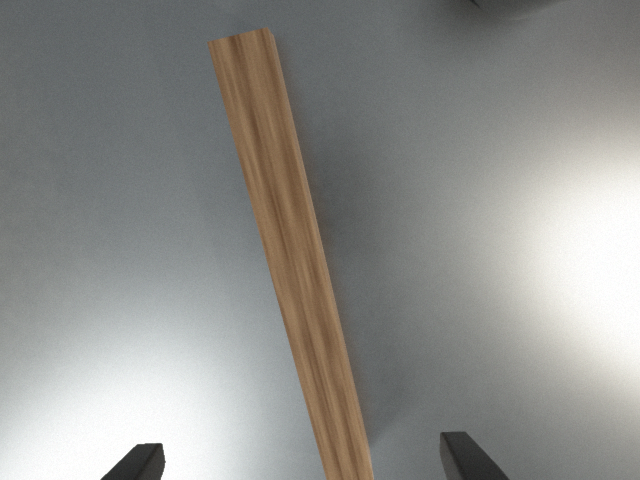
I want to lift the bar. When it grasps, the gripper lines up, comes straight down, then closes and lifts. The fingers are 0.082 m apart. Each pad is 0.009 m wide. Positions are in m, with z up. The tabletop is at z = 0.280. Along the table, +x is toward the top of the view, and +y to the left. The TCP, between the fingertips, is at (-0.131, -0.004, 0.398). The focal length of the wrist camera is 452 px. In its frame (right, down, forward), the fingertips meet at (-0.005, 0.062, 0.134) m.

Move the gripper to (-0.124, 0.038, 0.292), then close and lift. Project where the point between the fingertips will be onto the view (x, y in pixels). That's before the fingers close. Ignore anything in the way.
(227, 285)

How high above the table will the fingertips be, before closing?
0.012 m

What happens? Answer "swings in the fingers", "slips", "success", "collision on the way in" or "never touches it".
collision on the way in

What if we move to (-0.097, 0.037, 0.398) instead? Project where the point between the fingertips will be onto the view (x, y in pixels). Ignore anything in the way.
(151, 345)

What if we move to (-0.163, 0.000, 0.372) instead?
(296, 467)
